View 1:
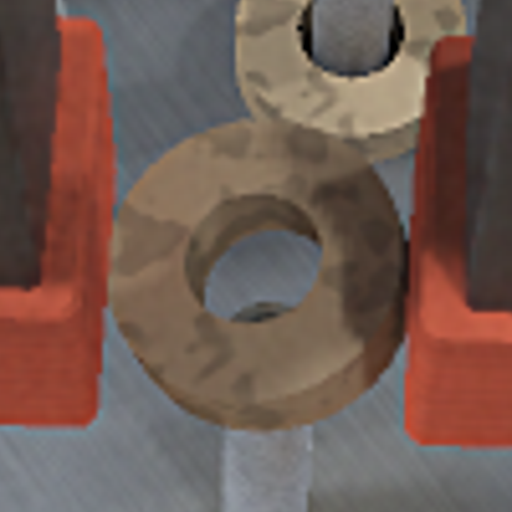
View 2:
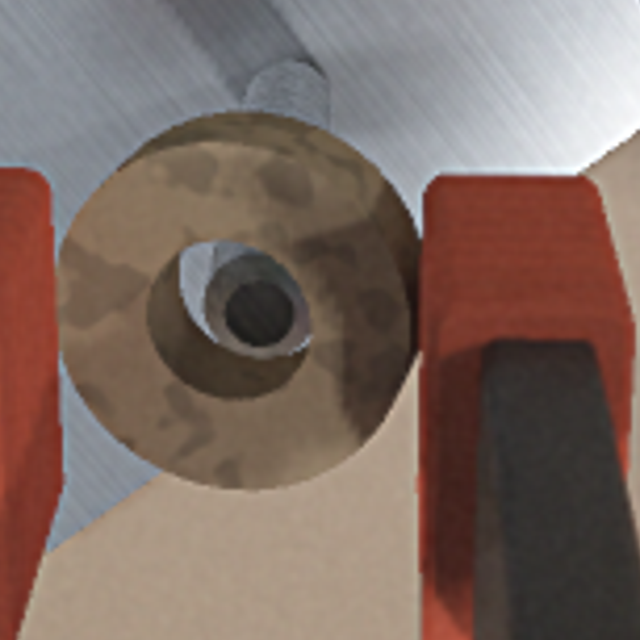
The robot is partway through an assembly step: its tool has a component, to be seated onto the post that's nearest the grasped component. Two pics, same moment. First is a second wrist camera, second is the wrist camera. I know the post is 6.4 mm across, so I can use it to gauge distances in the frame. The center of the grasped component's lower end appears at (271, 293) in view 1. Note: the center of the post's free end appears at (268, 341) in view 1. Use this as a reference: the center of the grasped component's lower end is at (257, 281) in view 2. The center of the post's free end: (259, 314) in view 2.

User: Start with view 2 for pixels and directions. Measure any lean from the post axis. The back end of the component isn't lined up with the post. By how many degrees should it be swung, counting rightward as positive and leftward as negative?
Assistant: +11°

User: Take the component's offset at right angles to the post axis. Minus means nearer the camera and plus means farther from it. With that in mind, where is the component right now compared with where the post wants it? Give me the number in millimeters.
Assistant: -2.5 mm

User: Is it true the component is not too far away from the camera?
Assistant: Yes
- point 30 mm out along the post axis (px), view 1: (272, 155)
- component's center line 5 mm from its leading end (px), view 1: (256, 265)
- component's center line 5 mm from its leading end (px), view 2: (234, 313)
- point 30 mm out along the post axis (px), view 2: (225, 553)
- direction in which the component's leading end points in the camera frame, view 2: [0.20, -0.38, 0.90]
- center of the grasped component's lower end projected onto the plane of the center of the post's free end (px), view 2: (259, 269)
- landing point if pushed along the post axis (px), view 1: (270, 303)

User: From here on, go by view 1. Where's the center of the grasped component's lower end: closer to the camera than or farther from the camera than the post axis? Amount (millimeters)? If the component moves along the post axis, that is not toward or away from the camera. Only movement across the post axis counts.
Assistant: 2.6 mm farther

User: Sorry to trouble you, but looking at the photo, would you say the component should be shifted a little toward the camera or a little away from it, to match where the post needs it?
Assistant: toward

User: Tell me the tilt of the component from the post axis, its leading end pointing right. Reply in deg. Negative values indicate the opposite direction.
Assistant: +11

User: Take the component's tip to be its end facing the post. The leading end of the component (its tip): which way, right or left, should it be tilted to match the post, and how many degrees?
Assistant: Left, 11°
